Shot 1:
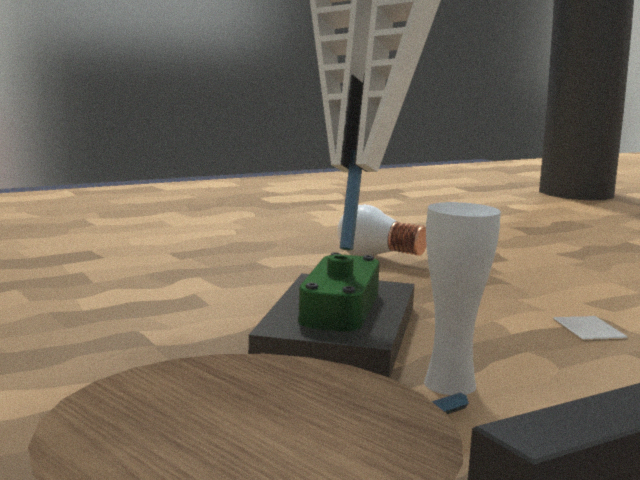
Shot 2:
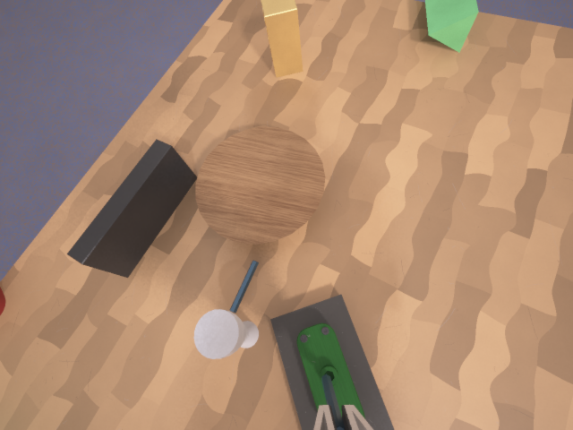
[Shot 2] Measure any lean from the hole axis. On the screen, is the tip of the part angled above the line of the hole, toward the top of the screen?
Yes

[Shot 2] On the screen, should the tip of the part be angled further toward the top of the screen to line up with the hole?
No

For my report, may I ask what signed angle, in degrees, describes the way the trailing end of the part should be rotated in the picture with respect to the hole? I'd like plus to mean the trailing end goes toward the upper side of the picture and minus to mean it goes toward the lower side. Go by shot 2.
+23°

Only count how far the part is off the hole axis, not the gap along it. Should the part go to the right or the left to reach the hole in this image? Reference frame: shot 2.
The right

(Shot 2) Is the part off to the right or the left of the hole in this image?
The left

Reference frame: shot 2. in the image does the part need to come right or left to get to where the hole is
right

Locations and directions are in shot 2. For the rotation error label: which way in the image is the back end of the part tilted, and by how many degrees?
Right, 7°

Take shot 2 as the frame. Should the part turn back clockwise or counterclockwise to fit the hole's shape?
counterclockwise

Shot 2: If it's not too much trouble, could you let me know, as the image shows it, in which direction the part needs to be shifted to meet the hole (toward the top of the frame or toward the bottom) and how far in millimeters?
Toward the top of the frame, 1 mm
